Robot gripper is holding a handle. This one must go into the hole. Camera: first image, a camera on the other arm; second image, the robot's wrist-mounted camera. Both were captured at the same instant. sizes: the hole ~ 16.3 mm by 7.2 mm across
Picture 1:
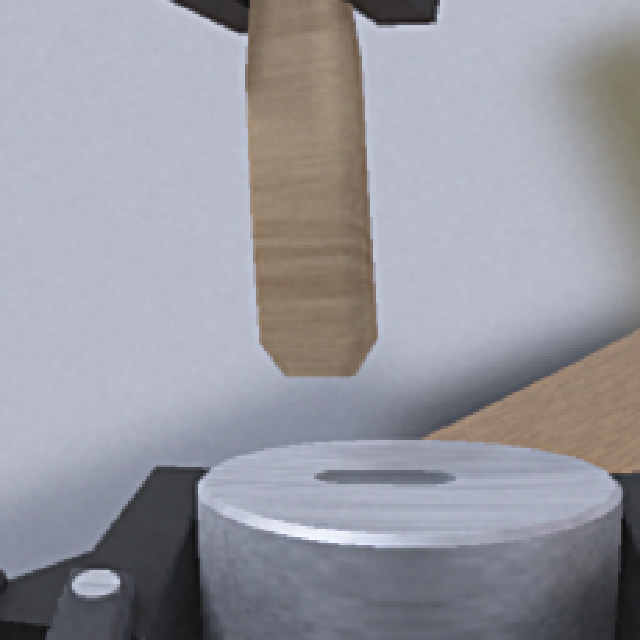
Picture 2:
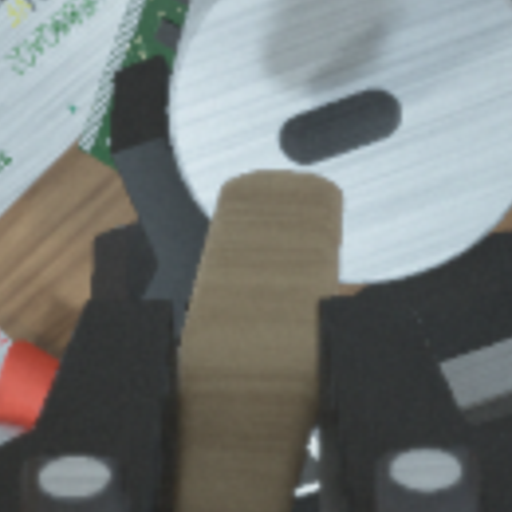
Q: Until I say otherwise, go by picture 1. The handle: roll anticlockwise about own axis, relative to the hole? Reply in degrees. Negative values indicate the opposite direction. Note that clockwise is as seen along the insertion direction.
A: -21
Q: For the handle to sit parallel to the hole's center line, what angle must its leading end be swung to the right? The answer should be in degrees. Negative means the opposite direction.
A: -4
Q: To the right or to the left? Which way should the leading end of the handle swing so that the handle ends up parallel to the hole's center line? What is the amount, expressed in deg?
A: left, 4°
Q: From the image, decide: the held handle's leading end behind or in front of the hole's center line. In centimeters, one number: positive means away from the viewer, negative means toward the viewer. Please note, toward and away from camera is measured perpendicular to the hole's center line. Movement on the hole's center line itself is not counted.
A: +0.08
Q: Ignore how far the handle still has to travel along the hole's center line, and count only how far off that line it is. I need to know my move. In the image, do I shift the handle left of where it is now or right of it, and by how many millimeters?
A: Right of it, 7.5 mm
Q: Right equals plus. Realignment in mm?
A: 7.5 mm
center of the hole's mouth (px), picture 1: (385, 477)
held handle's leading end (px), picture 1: (320, 375)
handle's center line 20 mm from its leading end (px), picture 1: (308, 200)
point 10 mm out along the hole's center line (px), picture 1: (386, 391)
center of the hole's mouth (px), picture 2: (340, 127)
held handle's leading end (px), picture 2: (283, 182)
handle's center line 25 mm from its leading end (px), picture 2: (266, 291)
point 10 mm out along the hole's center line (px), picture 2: (343, 158)
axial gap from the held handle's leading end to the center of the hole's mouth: 1.17 cm
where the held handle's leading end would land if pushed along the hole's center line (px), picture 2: (283, 144)
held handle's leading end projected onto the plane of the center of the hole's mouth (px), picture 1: (320, 475)
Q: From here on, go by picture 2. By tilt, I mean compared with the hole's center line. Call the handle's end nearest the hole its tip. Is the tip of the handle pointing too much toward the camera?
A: Yes
